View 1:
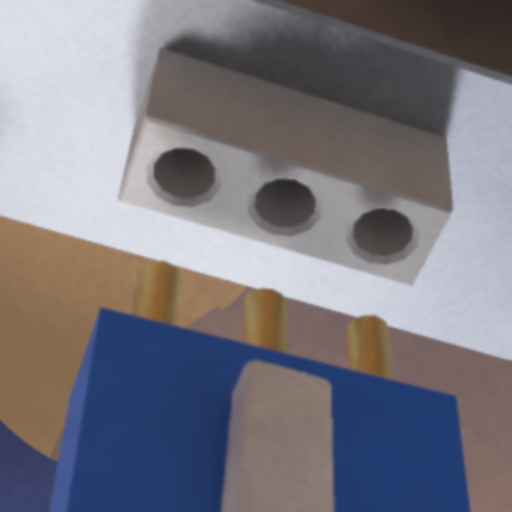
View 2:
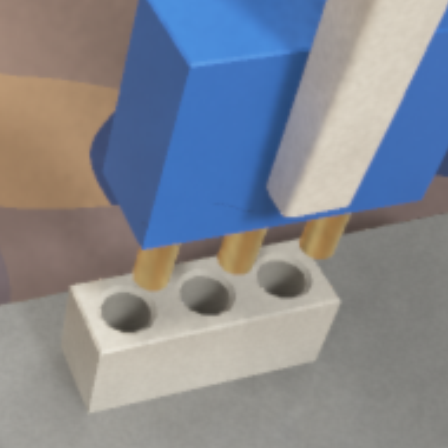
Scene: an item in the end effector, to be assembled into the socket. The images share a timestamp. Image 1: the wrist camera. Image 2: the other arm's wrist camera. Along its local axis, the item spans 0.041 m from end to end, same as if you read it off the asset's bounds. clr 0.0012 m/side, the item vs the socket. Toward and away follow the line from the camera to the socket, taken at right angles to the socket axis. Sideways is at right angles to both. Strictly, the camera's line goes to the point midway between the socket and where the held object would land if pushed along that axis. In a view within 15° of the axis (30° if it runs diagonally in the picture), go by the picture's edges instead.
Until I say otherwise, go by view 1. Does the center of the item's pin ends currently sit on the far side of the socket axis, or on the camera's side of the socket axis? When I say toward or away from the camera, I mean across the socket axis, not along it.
far side
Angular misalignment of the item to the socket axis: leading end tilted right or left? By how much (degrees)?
1.9° left
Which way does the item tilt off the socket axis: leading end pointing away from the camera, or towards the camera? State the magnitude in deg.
0.5° towards
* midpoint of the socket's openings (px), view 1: [284, 207]
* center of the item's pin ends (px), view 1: [265, 303]
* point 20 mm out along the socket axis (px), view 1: [277, 324]
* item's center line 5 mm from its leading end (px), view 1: [264, 335]
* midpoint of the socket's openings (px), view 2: [205, 292]
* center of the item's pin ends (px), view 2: [235, 261]
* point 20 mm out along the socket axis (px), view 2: [234, 194]
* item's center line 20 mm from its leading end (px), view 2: [275, 150]
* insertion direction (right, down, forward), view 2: [-0.03, 0.67, 0.74]
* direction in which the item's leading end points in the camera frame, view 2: [-0.07, 0.67, 0.74]
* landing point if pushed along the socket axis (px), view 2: [217, 317]
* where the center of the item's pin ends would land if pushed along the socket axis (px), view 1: [270, 235]
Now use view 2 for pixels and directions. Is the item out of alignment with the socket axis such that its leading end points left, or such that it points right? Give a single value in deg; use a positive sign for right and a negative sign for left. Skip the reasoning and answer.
-1.6
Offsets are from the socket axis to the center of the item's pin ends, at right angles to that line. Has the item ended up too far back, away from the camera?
No
